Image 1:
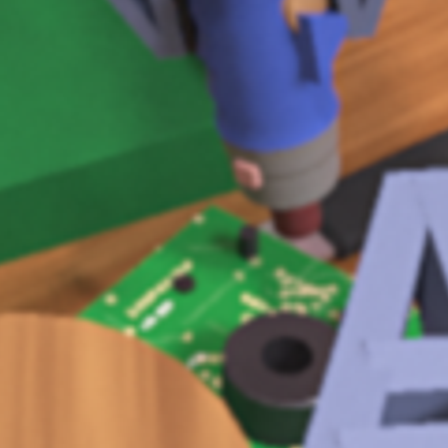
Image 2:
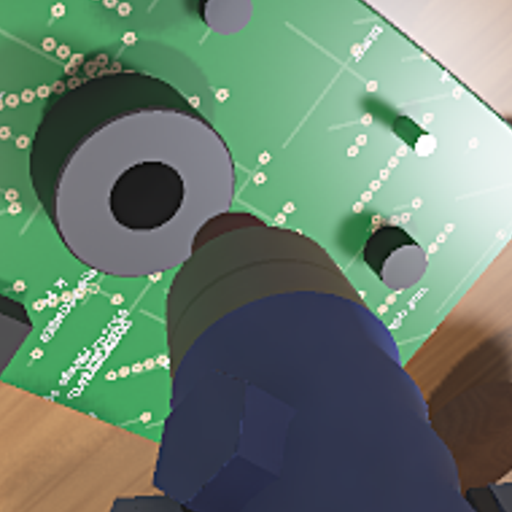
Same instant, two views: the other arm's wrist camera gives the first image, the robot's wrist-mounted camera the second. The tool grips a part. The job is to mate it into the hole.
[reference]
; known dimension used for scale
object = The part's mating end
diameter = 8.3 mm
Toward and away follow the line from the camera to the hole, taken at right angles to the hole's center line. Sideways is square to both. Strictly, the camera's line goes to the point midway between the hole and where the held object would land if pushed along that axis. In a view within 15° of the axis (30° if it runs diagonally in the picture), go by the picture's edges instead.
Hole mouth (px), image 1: (287, 355)
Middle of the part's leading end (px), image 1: (297, 224)
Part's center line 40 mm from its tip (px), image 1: (260, 26)
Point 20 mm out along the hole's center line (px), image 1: (293, 273)
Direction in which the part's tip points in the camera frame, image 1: [0.22, 0.74, 0.64]
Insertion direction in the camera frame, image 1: [0.04, 0.74, 0.67]
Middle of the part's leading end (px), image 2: (231, 245)
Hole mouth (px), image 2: (147, 196)
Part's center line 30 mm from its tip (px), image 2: (305, 440)
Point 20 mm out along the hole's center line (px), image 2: (207, 280)
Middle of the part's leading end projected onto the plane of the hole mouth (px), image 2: (150, 144)
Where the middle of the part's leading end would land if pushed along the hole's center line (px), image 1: (289, 327)

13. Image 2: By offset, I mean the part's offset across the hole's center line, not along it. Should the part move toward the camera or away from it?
away

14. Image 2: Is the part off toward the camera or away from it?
toward

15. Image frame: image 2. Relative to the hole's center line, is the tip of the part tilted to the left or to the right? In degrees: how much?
Right, 9 degrees
